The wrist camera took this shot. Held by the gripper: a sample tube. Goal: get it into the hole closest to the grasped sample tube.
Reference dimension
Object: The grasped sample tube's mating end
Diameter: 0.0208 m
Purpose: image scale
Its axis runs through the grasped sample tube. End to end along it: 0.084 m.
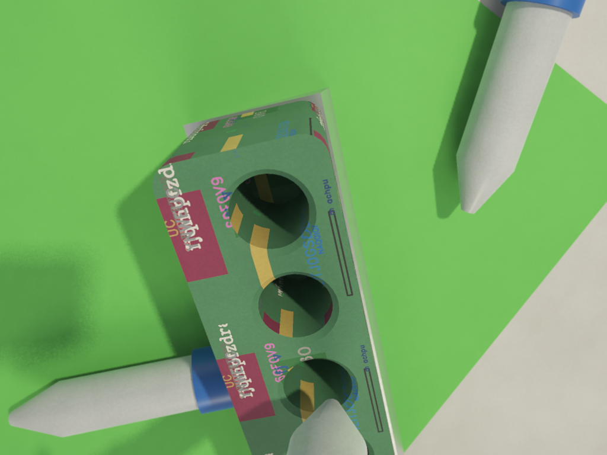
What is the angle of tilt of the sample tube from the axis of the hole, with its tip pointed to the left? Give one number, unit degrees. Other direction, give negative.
-6

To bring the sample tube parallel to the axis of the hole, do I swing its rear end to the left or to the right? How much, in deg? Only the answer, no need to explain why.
Right, 6 degrees

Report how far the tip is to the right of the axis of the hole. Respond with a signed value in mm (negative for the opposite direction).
4

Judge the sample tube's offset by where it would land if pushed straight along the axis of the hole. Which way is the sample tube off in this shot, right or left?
It's off to the right.

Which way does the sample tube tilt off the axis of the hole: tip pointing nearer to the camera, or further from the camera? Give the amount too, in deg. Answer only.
Further, 7 degrees
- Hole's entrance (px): [317, 390]
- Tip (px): [331, 406]
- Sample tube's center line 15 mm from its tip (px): [328, 441]
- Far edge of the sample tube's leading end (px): [331, 413]
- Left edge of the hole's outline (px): [283, 391]
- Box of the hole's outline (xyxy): [283, 362, 352, 416]
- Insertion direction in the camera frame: [0.00, -0.40, 0.92]
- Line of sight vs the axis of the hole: 42 degrees
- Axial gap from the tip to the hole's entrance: 7 mm
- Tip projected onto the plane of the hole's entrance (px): [330, 390]
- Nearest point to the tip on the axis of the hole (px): [318, 406]
